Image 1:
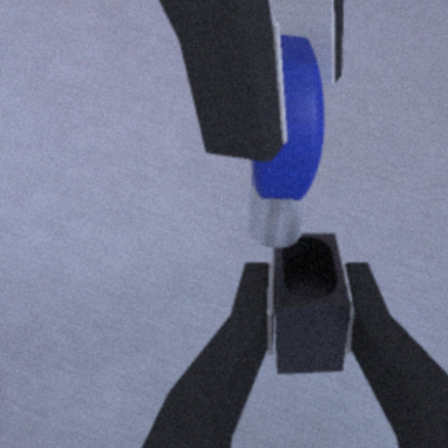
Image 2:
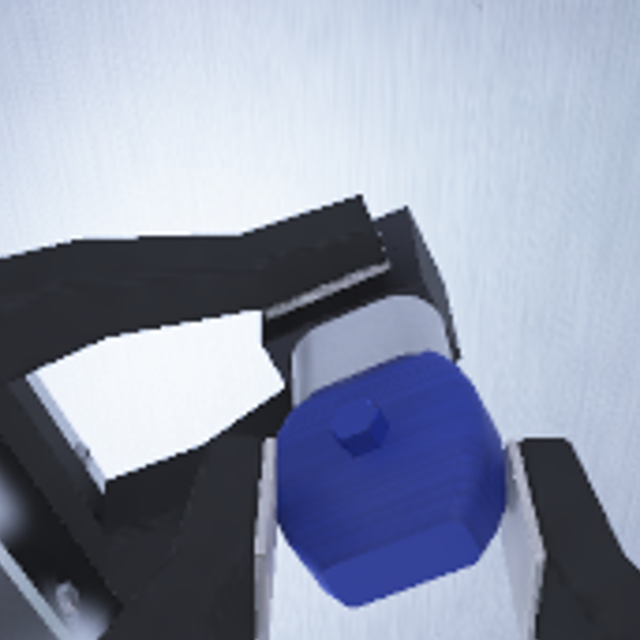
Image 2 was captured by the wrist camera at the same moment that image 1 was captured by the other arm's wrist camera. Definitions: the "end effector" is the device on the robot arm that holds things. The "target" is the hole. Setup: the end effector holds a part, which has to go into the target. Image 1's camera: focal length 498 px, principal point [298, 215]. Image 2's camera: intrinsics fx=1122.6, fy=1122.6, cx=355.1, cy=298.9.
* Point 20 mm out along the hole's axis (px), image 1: [312, 197]
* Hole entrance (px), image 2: [361, 352]
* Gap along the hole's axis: 11.2 mm

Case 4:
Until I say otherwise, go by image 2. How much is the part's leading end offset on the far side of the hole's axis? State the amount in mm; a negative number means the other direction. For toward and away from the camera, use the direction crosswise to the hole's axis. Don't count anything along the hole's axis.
-9.5

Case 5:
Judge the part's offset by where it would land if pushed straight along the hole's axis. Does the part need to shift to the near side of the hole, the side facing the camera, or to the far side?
far
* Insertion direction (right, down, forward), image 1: [-0.03, 0.82, 0.58]

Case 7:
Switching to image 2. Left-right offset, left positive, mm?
-0.9 mm
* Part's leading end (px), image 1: [273, 219]
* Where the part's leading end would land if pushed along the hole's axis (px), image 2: [362, 299]
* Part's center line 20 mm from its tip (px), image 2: [382, 439]
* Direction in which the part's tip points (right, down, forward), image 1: [-0.12, 0.82, 0.57]
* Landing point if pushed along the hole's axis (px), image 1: [273, 256]
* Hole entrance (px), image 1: [309, 265]
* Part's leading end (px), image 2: [367, 341]

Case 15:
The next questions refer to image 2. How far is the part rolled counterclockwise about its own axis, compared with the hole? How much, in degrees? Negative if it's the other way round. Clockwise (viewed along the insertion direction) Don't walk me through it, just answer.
1
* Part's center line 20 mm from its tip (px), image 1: [281, 144]

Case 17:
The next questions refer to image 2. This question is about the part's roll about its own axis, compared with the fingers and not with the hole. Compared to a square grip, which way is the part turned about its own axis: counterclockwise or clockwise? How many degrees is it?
26° counterclockwise

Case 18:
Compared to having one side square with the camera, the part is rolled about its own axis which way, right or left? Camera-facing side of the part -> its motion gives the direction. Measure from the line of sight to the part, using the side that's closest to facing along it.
Left
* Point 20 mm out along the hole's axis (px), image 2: [369, 433]

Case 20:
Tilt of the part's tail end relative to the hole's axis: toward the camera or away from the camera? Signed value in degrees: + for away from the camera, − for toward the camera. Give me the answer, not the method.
5
